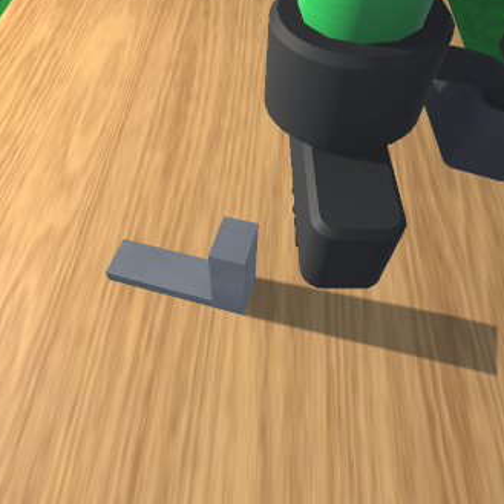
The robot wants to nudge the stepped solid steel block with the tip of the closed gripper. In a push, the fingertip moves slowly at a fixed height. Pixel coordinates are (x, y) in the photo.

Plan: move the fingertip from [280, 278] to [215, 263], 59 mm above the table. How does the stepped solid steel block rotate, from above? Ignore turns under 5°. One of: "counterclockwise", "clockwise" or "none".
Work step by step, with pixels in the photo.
In the photo, it goes mostly left.
The center of mass is at [208, 269]. Projected to the push's height, it's at [205, 241].
The push's line passes below the center of mass.
Pushing left, below the center of mass, turns it clockwise.
Answer: clockwise
